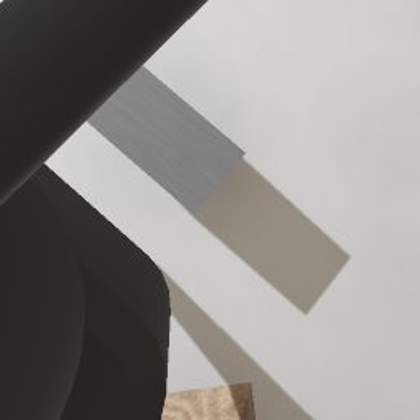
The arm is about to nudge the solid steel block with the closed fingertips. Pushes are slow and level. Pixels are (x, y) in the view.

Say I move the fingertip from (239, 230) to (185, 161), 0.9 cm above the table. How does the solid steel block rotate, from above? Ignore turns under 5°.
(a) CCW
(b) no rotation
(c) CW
b

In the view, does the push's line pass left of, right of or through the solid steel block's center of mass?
Through it
